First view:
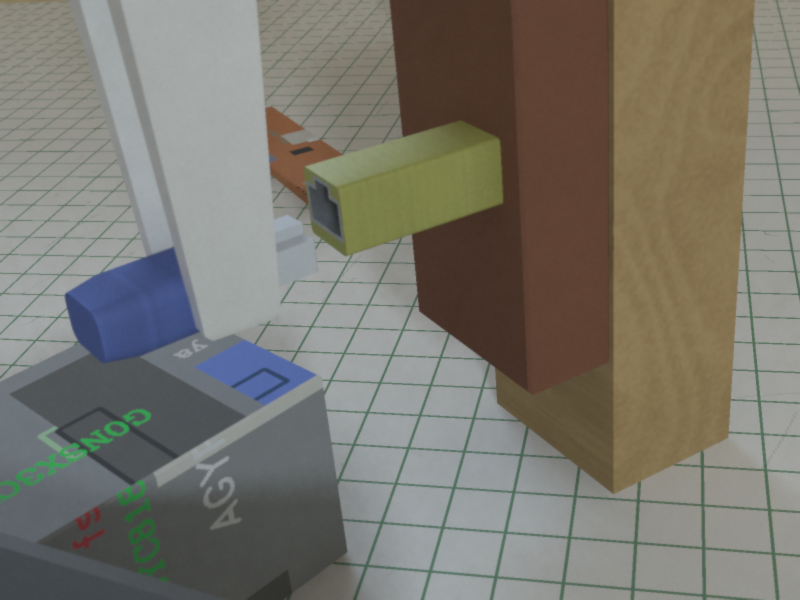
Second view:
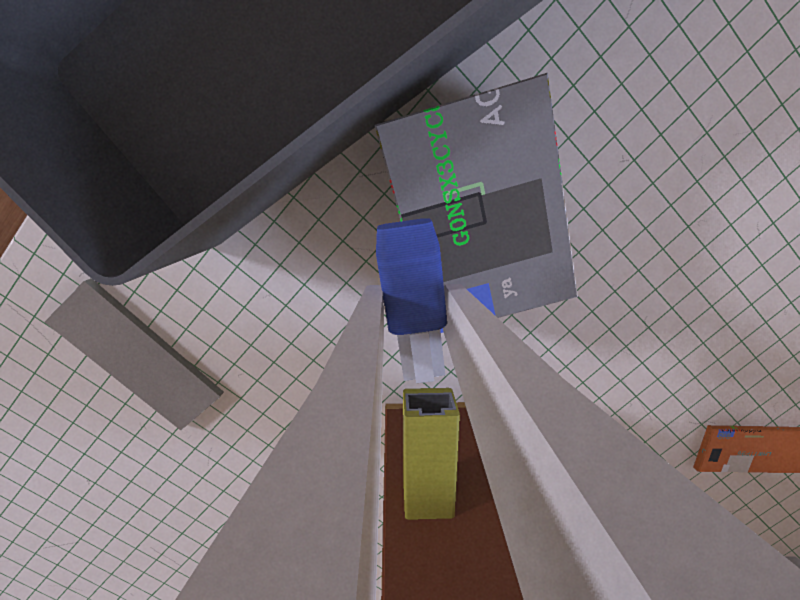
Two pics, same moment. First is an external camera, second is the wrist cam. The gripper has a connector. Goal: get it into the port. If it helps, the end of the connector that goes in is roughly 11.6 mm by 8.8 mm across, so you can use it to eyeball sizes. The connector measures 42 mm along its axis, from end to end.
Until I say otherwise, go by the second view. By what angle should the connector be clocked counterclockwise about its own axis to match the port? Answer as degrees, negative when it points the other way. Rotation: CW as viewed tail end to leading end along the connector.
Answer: 0
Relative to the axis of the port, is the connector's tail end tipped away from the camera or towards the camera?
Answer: towards
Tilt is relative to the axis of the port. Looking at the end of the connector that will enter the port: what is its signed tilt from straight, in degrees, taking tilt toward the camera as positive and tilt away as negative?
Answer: -2°
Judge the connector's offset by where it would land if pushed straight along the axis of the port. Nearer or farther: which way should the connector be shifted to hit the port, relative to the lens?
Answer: Nearer
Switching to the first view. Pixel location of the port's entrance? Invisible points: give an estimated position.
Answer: x=324, y=211
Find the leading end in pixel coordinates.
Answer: x=299, y=245
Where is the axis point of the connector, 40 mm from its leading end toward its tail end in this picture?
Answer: x=98, y=322
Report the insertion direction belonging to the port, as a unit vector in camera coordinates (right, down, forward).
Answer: [0.86, -0.31, 0.41]
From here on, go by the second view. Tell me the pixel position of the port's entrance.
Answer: x=429, y=401
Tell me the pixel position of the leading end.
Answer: x=423, y=372
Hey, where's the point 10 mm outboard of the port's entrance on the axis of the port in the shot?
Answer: x=430, y=369
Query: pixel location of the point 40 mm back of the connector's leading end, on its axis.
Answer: x=405, y=233
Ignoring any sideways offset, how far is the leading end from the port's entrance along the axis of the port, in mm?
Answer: 7 mm
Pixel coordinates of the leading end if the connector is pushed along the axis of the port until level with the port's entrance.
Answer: x=423, y=393
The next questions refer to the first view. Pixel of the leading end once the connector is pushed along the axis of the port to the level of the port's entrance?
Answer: x=331, y=234
